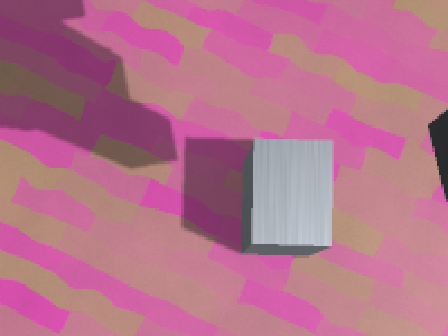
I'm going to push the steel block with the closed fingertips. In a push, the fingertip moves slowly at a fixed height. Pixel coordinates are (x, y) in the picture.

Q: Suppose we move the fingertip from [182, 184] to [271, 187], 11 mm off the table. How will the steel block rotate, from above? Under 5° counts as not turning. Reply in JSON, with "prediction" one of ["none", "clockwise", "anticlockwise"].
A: {"prediction": "clockwise"}
